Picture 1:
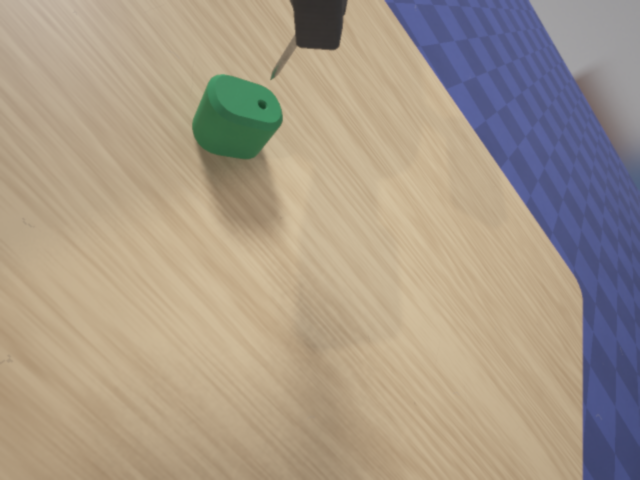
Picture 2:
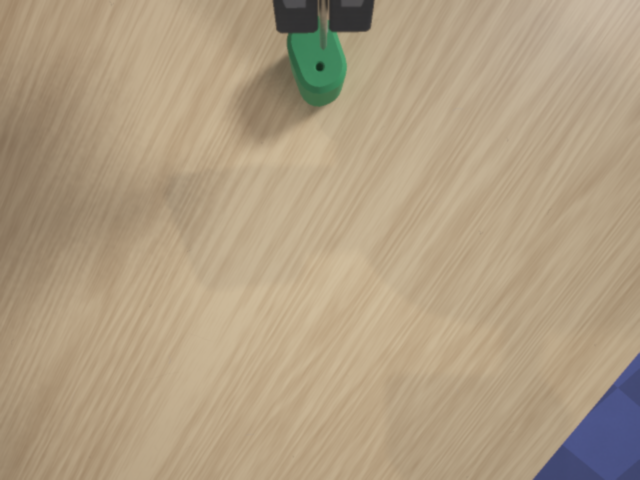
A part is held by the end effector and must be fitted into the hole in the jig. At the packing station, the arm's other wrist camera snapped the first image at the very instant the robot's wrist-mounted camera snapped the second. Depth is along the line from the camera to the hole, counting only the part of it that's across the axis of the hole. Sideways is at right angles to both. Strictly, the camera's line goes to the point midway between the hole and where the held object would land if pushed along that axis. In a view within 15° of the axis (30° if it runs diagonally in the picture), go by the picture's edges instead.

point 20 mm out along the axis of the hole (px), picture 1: (297, 52)
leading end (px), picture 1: (270, 80)
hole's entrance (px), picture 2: (319, 66)
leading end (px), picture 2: (323, 49)
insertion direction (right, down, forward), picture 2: [0.01, -0.16, 0.99]
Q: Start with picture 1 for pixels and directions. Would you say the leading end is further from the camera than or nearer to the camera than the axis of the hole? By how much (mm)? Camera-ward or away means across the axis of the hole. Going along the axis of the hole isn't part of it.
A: further, 0.6 mm
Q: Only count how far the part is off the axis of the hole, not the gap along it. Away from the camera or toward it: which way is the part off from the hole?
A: away
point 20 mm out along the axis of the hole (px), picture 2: (320, 36)
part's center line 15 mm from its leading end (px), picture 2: (323, 22)
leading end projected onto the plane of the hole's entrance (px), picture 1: (258, 99)
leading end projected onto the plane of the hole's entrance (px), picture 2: (322, 60)
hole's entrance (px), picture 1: (262, 104)
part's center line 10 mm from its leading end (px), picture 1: (288, 52)
